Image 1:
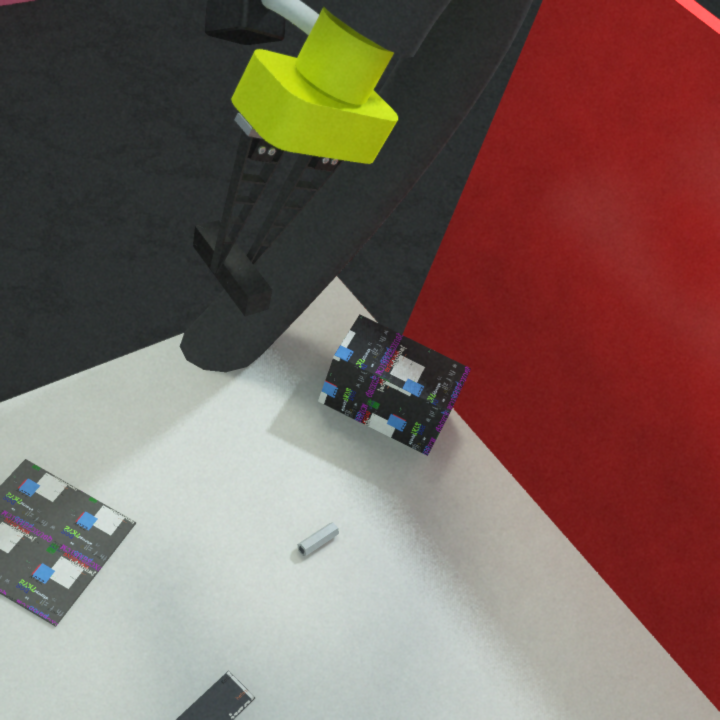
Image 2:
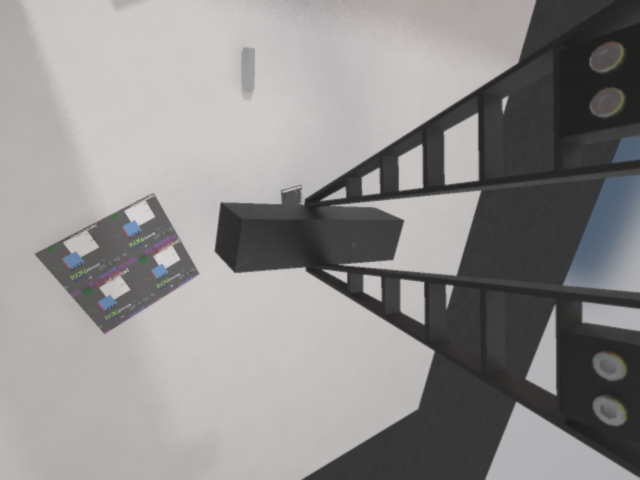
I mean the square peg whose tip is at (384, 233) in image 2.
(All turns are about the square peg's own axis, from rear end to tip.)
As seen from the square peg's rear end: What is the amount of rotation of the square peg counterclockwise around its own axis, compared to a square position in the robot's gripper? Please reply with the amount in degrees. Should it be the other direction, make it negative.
-21
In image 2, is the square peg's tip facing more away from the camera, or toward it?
away
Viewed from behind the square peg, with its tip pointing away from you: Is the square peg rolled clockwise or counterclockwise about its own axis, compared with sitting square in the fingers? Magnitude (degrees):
clockwise, 21°
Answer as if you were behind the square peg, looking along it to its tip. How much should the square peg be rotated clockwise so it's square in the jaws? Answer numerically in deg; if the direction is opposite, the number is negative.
-21
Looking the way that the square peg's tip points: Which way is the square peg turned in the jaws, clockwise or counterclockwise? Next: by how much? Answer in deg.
clockwise, 21°
